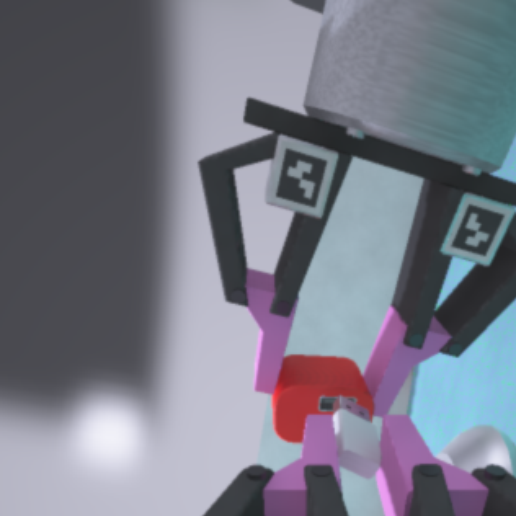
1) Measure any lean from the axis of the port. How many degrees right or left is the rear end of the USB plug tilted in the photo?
5° left.
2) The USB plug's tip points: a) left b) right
b
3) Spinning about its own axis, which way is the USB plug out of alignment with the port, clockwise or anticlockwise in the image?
It's out clockwise.
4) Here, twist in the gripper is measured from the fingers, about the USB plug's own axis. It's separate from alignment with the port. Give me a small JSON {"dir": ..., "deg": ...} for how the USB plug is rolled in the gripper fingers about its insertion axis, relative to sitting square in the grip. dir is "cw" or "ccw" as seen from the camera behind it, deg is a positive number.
{"dir": "cw", "deg": 29}
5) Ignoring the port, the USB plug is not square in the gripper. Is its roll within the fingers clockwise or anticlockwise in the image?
Clockwise
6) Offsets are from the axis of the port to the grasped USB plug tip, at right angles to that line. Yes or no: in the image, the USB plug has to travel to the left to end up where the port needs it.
Yes
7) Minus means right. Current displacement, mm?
-4 mm
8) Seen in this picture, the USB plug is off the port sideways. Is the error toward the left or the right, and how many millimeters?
Toward the right, 4 mm
